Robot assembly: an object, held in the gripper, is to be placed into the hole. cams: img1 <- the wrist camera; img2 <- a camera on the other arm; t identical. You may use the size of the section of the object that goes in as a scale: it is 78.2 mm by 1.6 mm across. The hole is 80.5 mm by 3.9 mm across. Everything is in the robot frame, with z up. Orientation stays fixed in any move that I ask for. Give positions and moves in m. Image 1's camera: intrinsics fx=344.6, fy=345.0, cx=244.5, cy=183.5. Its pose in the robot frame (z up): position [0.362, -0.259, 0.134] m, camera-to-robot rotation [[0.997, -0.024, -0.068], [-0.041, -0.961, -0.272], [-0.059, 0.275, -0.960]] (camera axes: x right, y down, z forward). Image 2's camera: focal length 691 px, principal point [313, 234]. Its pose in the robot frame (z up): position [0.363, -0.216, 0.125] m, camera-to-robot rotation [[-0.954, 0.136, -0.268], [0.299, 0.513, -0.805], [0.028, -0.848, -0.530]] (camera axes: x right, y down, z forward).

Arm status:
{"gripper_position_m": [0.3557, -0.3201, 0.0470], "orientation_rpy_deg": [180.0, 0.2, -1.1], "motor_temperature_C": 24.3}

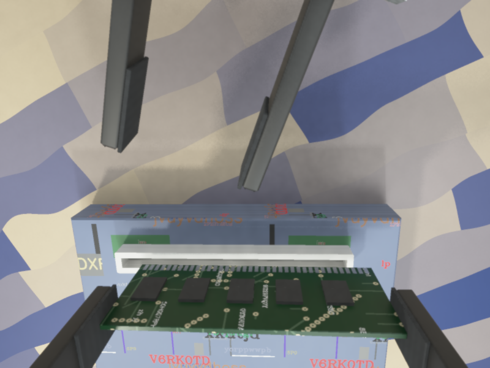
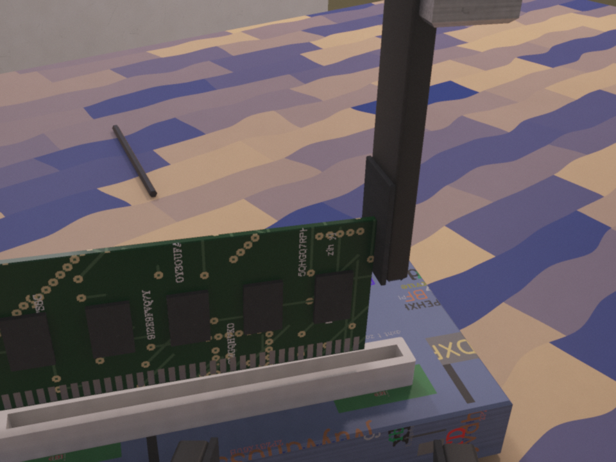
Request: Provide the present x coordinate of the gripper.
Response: 0.3557 m
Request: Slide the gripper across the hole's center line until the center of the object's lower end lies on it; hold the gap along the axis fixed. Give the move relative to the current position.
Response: [-0.0080, -0.0007, 0.0000]
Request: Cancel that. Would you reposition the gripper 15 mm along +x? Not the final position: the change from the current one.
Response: [0.0150, 0.0000, 0.0000]
